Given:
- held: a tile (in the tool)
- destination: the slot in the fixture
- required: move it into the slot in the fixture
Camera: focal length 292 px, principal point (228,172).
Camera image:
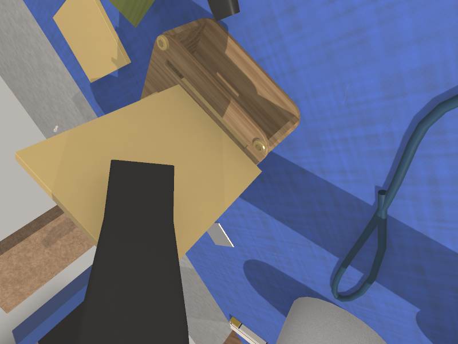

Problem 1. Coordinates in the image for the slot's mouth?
(204,104)
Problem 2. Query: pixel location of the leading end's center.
(218,129)
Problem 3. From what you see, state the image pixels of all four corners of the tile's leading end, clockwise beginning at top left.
(179,84), (262,171), (257,175), (176,89)
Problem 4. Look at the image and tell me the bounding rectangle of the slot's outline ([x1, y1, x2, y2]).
[164, 58, 246, 149]
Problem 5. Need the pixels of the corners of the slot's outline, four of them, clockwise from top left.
(166,58), (246,145), (242,149), (164,65)
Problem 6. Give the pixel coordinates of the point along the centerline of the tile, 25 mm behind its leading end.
(184,153)
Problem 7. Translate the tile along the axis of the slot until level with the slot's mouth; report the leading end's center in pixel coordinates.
(224,125)
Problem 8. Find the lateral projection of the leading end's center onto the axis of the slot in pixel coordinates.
(198,108)
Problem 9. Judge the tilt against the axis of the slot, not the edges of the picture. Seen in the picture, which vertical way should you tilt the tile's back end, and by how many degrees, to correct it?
Down, 2°
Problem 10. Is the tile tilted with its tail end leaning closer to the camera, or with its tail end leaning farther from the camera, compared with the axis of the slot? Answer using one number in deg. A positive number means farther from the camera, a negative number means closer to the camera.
-10
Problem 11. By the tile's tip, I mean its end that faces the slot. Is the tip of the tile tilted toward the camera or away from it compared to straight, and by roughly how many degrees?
Away from the camera, 10°
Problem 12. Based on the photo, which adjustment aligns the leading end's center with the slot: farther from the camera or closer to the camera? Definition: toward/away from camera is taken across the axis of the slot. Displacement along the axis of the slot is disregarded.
farther
